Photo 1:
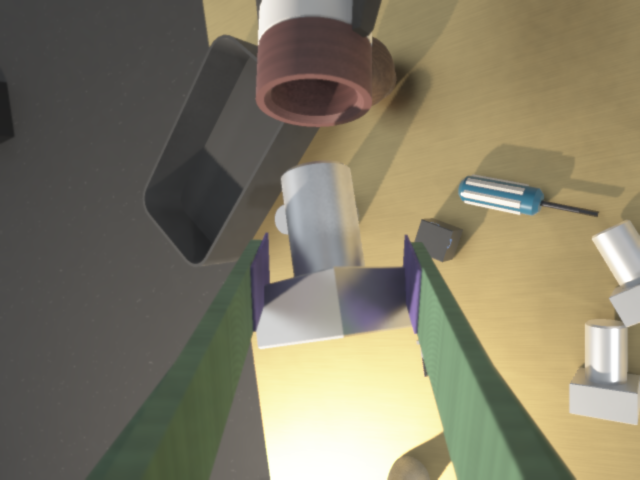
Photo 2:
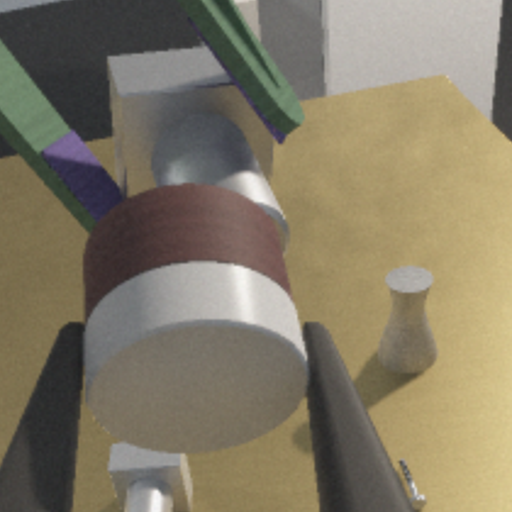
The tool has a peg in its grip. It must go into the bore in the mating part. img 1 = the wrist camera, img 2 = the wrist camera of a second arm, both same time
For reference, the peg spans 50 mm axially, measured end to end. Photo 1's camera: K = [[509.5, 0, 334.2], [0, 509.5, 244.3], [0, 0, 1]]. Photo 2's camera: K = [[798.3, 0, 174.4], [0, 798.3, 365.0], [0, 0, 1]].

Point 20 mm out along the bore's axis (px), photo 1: (312, 173)
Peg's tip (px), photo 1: (315, 171)
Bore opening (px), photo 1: (314, 103)
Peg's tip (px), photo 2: (236, 252)
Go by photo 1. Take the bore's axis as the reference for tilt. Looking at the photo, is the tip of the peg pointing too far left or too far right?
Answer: It's pointing too far left.
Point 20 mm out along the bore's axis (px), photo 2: (172, 180)
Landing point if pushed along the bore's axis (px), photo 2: (247, 308)
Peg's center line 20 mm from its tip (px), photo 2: (212, 191)
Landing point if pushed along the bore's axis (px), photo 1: (316, 128)
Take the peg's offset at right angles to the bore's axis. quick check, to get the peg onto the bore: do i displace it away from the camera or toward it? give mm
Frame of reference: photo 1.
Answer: toward the camera, 16.9 mm
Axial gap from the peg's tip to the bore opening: 14.0 mm
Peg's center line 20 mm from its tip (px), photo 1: (324, 235)
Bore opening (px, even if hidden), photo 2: (182, 261)
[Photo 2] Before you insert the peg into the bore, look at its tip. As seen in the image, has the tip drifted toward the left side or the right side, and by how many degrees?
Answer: The right side, 7 degrees
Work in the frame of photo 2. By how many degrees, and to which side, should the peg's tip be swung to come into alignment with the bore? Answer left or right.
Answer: 7 degrees, left
